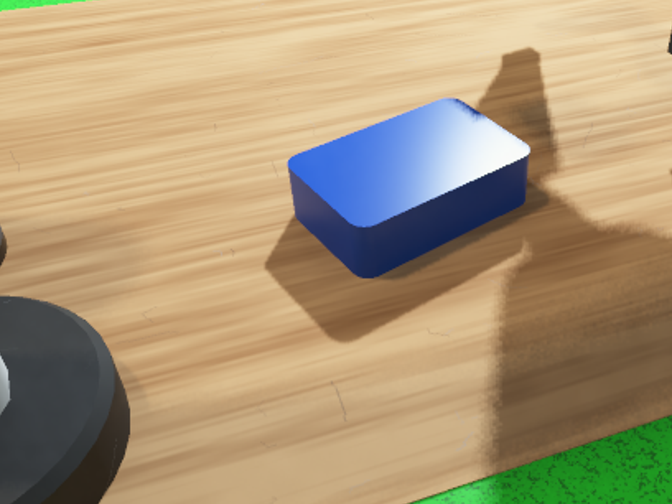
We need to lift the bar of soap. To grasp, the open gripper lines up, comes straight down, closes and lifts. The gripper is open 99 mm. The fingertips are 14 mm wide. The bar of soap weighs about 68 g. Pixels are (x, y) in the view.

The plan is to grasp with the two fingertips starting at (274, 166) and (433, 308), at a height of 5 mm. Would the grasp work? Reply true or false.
true
